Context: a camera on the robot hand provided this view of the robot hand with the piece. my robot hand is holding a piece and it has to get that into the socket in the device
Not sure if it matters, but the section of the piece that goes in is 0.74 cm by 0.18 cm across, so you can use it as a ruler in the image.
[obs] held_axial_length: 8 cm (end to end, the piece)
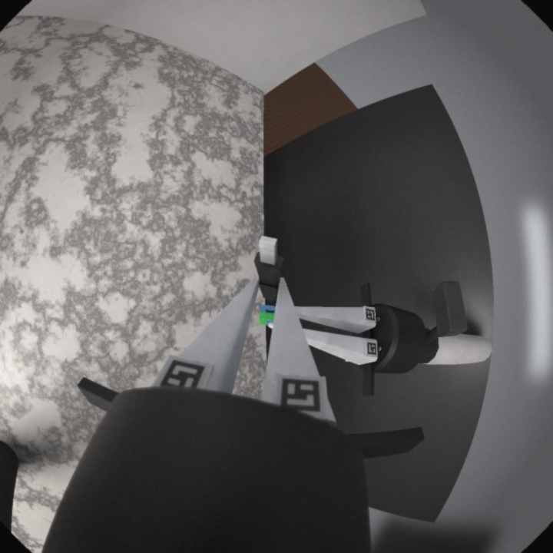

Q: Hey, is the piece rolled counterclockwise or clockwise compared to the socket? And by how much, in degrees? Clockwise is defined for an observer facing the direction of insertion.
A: Hard to tell from this view: somewhere between 23 degrees clockwise and 8 degrees counterclockwise. I'd look again from closer, or from another side.
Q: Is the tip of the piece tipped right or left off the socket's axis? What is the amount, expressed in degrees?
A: 1 degree right
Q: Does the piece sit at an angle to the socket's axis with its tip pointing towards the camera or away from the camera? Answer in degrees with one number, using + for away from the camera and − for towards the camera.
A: 0
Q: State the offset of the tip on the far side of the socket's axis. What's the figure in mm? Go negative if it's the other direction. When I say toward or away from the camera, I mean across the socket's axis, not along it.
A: 4.1
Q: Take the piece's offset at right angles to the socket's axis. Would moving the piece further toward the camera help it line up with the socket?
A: Yes
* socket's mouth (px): [269, 311]
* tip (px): [270, 301]
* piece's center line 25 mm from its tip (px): [270, 287]
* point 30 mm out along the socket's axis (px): [269, 297]
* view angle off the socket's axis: 21 degrees
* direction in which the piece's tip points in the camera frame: [0.00, 0.50, 0.86]
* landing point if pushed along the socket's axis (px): [270, 307]
